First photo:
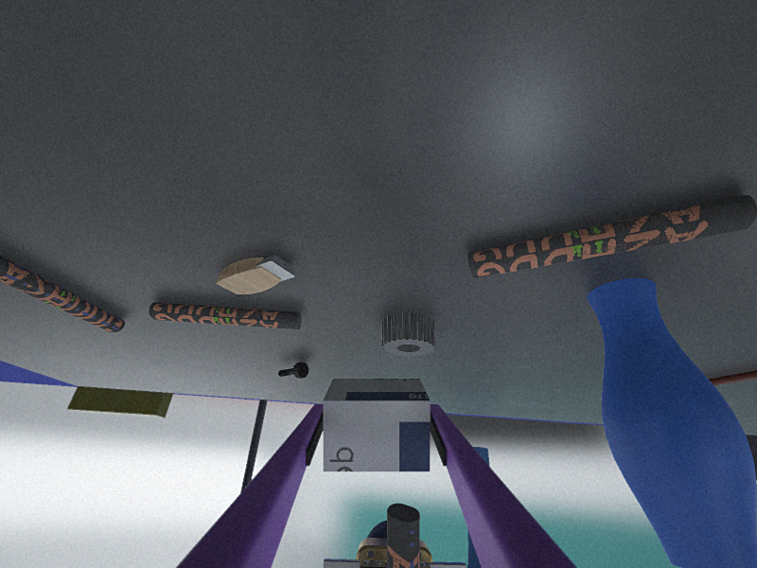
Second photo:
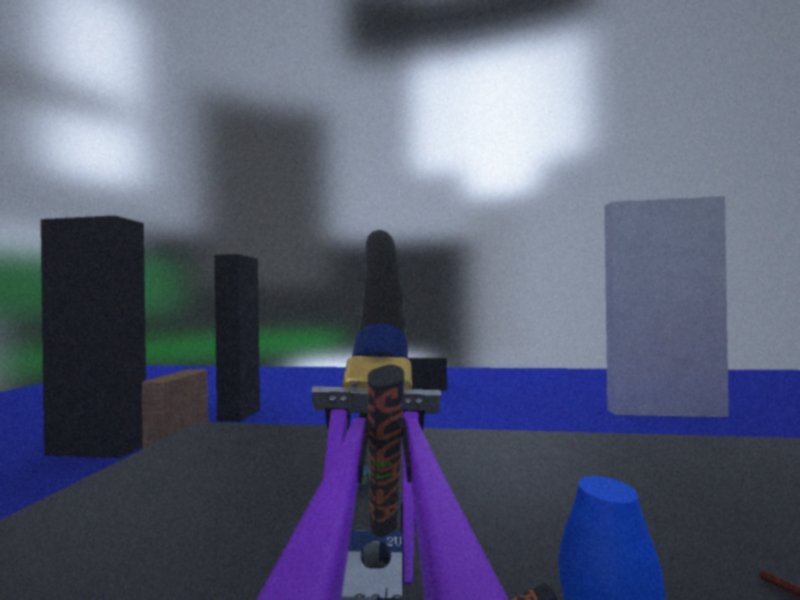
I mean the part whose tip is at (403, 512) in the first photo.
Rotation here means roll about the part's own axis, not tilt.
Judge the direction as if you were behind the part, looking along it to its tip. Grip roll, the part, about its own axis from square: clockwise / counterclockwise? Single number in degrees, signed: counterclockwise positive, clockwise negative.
26.1

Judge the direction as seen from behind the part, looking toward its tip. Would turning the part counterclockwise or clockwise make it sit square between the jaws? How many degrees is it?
clockwise, 26.1°

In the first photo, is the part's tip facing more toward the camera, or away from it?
toward

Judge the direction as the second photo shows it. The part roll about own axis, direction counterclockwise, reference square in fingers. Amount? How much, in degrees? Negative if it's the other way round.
26.1

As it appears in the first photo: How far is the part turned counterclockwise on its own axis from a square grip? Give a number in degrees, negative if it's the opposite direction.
-26.1
